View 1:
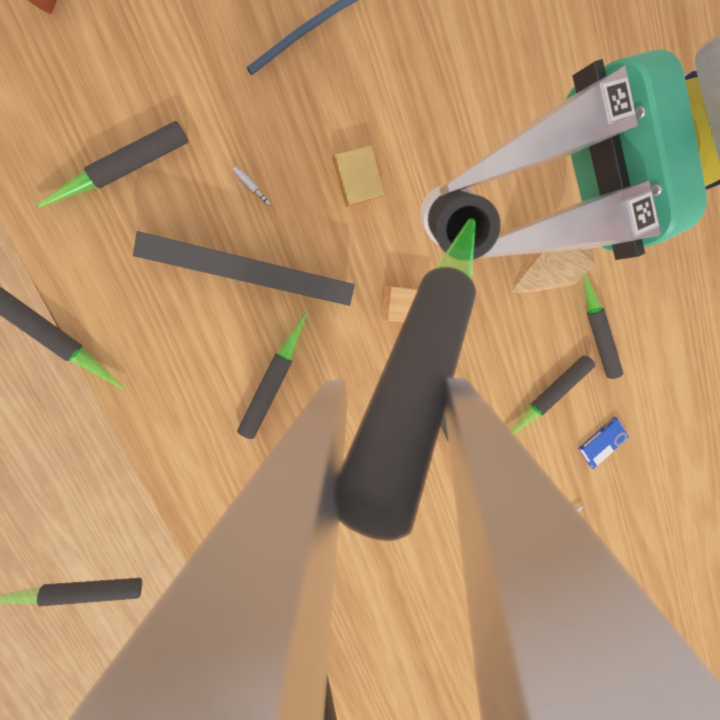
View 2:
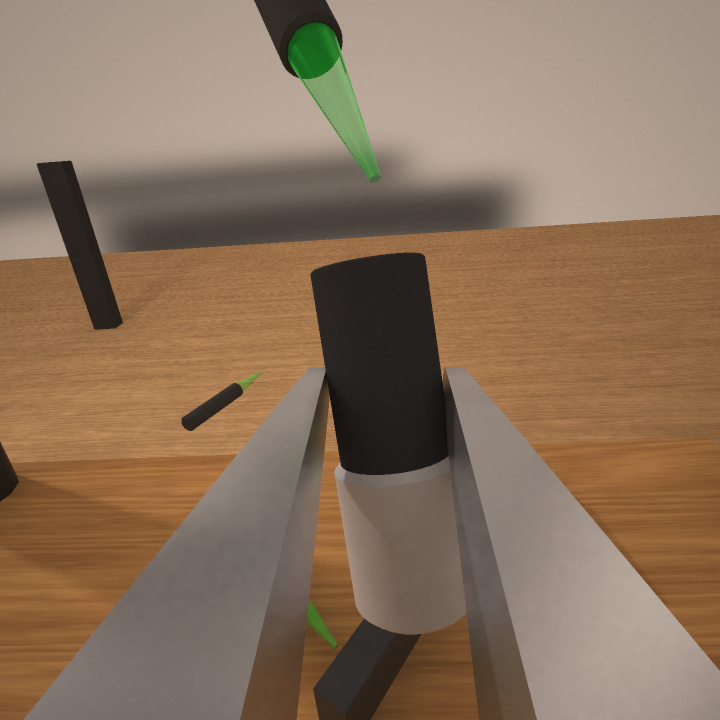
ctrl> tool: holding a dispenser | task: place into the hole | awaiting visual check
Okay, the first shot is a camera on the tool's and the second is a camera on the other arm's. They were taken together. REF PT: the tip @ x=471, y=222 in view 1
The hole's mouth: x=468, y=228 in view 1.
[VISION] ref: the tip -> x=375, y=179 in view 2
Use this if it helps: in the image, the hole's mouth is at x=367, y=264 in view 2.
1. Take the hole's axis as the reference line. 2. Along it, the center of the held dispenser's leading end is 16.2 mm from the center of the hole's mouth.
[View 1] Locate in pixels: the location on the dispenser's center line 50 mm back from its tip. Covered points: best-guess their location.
x=439, y=315
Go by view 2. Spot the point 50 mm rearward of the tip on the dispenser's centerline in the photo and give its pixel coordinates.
x=297, y=17
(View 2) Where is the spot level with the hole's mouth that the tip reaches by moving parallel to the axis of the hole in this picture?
x=387, y=261
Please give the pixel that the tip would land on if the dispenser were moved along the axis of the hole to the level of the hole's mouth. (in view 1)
x=464, y=217
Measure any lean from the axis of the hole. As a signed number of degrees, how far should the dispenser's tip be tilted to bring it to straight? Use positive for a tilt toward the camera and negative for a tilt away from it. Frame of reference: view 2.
-23°
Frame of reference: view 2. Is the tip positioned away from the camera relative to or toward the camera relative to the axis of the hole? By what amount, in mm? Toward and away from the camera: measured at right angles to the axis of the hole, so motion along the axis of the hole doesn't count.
Away, 0.3 mm
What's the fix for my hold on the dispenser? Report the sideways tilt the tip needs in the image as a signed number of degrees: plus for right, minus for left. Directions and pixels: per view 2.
-14°
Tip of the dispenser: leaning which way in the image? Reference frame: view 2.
Right
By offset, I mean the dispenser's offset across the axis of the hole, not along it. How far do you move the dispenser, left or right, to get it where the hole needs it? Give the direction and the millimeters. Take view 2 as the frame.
4.1 mm left
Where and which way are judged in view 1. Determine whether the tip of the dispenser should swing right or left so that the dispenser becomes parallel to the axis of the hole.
Left
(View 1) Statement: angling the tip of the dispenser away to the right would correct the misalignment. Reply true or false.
false
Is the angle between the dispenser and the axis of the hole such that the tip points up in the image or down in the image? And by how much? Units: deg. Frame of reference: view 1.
Up, 21°
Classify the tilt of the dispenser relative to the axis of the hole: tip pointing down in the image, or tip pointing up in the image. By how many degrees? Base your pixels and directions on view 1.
Up, 21°
